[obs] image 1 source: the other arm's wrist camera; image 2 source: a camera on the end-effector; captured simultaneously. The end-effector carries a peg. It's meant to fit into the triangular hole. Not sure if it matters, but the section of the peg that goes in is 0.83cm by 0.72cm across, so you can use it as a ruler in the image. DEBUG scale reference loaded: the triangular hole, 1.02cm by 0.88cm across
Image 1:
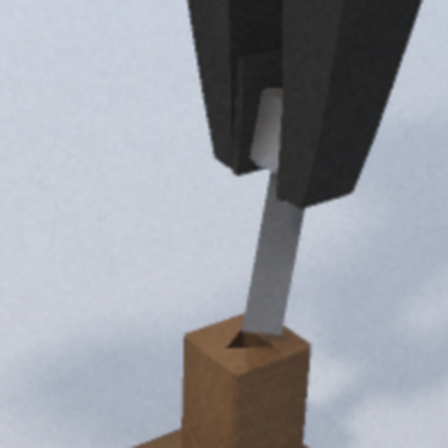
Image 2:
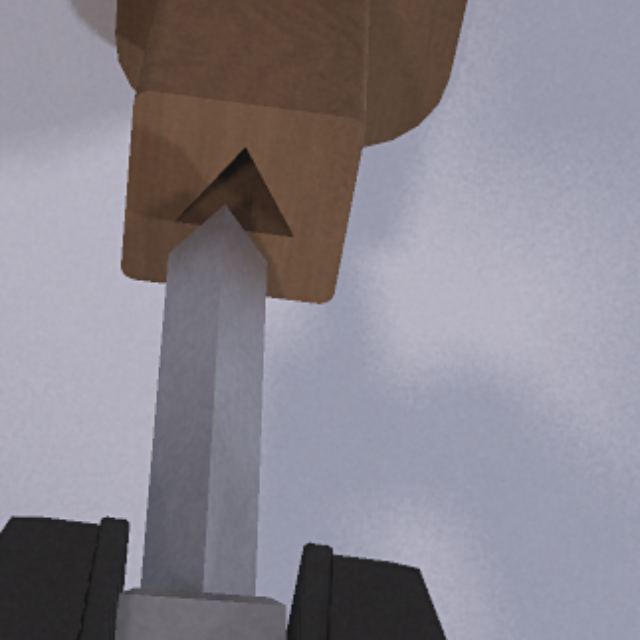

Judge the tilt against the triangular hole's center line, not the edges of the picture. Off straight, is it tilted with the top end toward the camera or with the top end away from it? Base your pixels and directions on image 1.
Top away
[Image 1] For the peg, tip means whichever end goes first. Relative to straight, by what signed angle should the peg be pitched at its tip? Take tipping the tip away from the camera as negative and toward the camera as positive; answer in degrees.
-10°
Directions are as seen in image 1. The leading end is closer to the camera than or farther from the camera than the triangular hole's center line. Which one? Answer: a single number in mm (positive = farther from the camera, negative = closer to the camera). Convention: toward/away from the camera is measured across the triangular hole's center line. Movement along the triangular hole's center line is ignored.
0.5
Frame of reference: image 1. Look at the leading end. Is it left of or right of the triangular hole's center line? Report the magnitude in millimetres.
2.3 mm right
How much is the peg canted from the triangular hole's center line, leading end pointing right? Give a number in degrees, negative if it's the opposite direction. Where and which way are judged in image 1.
-7
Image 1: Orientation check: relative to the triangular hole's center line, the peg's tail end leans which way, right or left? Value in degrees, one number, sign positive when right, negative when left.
7
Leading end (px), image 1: [259, 328]
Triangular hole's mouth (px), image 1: [247, 340]
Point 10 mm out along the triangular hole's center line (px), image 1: [250, 297]
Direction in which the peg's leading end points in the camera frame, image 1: [-0.19, 0.93, 0.31]
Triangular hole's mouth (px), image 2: [238, 202]
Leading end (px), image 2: [220, 240]
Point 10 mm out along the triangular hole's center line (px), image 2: [227, 282]
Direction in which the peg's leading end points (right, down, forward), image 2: [0.03, -0.77, 0.63]
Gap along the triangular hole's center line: 2.7 mm
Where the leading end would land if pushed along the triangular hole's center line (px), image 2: [223, 220]
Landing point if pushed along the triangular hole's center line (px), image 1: [259, 339]
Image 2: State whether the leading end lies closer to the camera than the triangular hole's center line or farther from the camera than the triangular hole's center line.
Farther
